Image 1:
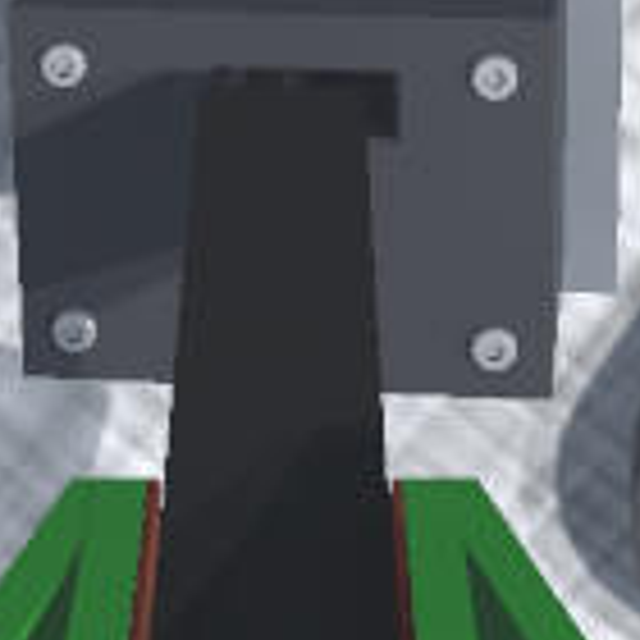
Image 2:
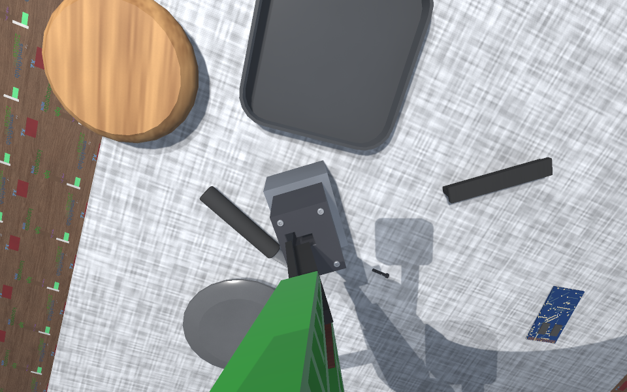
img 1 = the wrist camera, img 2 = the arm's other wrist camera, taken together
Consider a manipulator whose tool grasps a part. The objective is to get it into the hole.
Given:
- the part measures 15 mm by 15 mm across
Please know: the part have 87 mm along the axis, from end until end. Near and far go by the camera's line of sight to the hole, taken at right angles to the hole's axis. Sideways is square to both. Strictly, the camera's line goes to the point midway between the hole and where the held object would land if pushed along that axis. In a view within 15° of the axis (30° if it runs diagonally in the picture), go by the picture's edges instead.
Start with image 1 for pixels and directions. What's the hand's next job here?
Swing the part's back end 9 degrees left and 3 degrees towards the camera, pivoting on its tip. Shift the part 2.0 mm right and 1.4 mm away from the camera. Then guide it straight in.
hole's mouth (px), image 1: [304, 158]
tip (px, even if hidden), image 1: [282, 157]
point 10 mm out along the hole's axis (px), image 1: [289, 196]
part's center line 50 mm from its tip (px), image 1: [277, 460]
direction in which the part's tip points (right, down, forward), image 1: [0.00, -0.33, 0.94]
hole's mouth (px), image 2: [301, 242]
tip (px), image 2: [299, 249]
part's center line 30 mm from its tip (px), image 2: [303, 267]
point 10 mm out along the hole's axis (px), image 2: [301, 250]
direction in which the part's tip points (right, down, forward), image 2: [-0.10, -0.20, 0.98]
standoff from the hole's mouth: 5.4 mm
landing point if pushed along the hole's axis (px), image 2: [299, 245]
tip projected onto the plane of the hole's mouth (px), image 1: [290, 137]
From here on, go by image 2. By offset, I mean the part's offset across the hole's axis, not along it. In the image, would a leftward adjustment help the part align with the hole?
No
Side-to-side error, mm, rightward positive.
-1.6 mm
